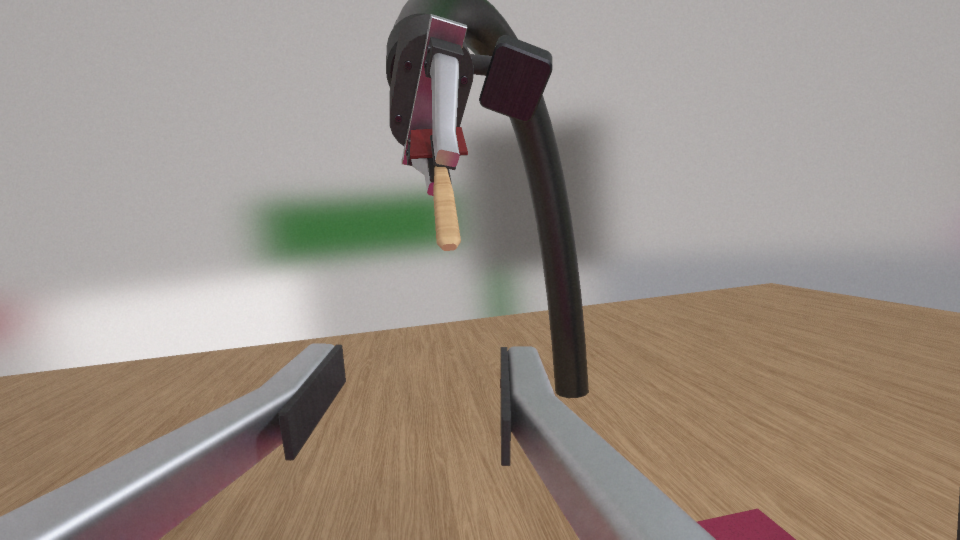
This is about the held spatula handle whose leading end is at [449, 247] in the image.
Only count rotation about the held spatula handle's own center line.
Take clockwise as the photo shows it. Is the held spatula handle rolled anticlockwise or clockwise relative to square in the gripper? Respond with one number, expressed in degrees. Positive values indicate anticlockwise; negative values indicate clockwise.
18.2
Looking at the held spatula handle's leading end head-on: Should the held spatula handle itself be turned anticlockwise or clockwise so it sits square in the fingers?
clockwise
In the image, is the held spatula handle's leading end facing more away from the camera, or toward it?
toward
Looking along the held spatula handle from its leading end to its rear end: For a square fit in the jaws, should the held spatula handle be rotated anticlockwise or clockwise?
clockwise
